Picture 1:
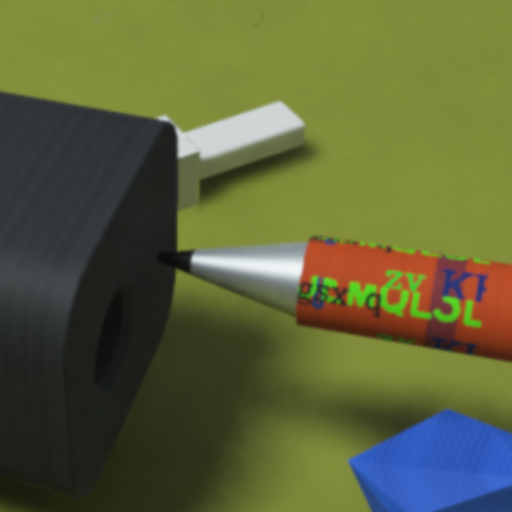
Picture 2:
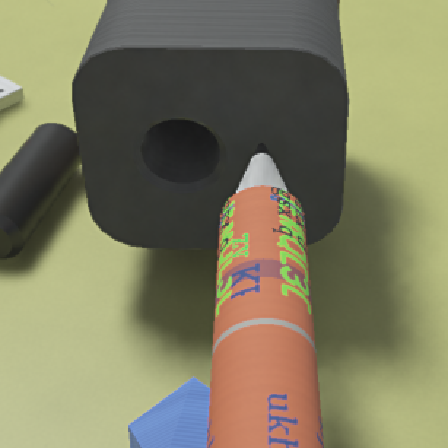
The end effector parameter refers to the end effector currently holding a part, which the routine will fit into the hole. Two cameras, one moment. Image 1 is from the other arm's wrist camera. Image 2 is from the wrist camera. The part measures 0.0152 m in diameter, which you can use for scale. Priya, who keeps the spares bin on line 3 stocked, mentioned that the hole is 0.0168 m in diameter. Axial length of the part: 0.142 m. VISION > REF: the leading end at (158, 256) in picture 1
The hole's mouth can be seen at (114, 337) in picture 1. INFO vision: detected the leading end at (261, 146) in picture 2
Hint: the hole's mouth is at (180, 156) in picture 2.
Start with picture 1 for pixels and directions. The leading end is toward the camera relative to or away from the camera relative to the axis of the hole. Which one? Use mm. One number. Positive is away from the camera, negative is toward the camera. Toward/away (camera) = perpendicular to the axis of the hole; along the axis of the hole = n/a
9.1

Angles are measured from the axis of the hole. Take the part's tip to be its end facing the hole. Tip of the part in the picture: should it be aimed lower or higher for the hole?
higher

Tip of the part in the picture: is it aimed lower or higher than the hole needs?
lower

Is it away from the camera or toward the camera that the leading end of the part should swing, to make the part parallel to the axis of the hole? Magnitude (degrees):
toward, 1°

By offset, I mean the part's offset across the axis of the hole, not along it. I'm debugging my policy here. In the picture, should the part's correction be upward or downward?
Downward

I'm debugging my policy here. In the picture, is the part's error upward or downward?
Upward
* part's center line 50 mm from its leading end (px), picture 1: (466, 306)
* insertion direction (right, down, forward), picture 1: [-0.90, -0.21, 0.38]
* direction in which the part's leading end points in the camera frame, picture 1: [-0.91, -0.15, 0.39]
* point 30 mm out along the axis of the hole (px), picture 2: (161, 253)
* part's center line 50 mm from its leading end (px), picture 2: (263, 318)
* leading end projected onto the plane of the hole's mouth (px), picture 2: (261, 140)
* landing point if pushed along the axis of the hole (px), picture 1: (147, 254)

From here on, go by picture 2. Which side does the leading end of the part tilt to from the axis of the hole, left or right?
left

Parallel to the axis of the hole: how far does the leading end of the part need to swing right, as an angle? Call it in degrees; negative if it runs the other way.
2
